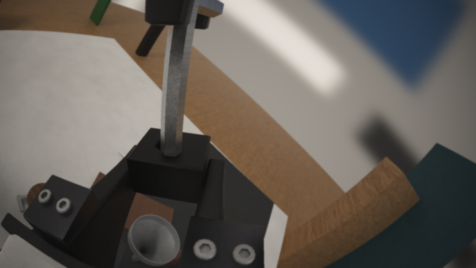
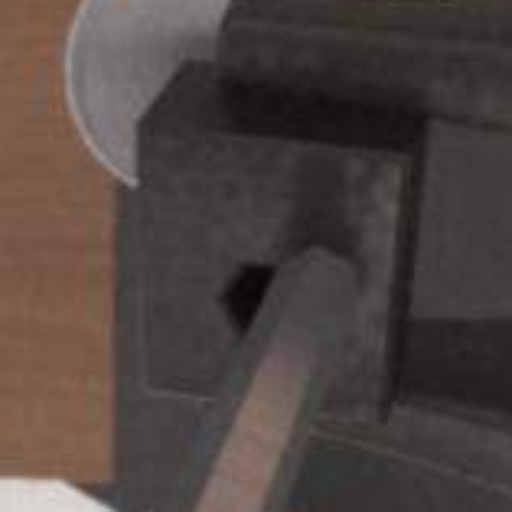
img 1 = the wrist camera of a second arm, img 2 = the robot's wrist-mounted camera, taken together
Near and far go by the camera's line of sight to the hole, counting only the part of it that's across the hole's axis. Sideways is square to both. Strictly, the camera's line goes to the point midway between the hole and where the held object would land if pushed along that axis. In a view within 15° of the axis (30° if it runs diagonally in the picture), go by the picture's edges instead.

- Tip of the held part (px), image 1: x=170, y=151
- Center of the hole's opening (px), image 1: x=166, y=144
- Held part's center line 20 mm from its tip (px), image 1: x=173, y=94
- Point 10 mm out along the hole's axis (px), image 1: x=165, y=119
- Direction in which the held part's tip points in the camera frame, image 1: [-0.19, 0.87, 0.46]
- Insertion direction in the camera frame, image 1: [-0.15, 0.87, 0.48]
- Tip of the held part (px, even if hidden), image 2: x=320, y=281
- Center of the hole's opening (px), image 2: x=267, y=306
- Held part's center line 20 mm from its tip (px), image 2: x=266, y=410
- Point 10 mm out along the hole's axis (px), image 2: x=241, y=369
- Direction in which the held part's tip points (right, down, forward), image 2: [0.09, -0.55, 0.83]
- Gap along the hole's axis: 0.3 mm
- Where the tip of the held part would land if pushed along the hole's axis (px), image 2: x=320, y=280
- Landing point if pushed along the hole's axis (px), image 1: x=170, y=152

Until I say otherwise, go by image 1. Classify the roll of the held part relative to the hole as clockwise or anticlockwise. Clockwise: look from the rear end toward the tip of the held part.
Clockwise

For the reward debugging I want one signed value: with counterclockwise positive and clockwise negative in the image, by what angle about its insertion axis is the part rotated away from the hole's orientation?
-21°

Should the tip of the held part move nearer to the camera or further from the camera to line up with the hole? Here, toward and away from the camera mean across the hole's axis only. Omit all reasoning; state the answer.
Further

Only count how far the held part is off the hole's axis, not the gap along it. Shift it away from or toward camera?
Away

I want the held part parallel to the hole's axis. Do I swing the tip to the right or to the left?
Right

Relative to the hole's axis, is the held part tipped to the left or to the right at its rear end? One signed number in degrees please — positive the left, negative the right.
-2
